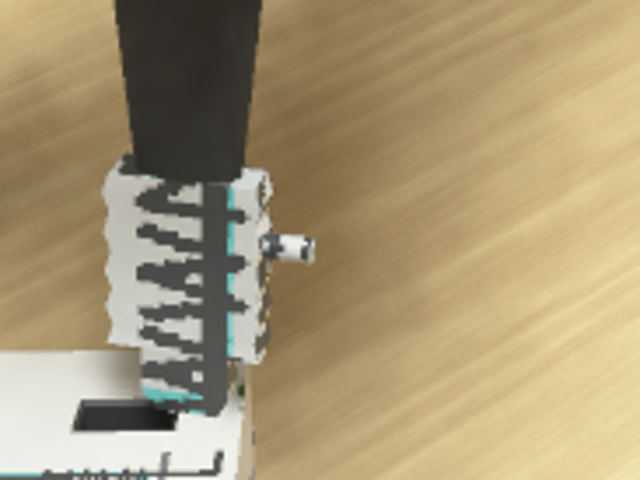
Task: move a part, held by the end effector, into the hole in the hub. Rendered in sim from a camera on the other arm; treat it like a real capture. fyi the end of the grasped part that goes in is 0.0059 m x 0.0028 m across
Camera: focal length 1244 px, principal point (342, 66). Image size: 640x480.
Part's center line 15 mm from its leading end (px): (188, 206)
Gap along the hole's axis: 0.2 mm
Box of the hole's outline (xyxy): [76, 400, 176, 429]
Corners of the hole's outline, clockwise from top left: (84, 402), (176, 400), (171, 427), (76, 429)
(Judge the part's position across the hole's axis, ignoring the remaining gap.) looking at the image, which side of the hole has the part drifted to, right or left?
right
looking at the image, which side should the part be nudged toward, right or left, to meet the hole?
left
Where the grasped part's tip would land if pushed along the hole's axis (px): (191, 407)
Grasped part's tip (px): (190, 404)
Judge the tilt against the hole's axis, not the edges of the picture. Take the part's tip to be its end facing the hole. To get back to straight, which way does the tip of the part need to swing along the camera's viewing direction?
Toward the camera
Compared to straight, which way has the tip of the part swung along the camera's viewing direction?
Away from the camera
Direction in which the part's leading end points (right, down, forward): [-0.03, 0.94, 0.35]
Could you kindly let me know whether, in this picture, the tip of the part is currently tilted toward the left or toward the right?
The tip is tilted toward the left.
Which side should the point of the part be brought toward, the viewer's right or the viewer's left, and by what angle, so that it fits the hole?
The viewer's right, 2°
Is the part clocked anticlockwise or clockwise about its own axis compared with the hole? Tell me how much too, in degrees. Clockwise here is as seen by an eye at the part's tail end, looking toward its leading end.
12° clockwise
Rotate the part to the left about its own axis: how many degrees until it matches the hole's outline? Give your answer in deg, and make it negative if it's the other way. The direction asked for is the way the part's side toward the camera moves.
-12
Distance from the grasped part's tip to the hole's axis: 4.3 mm
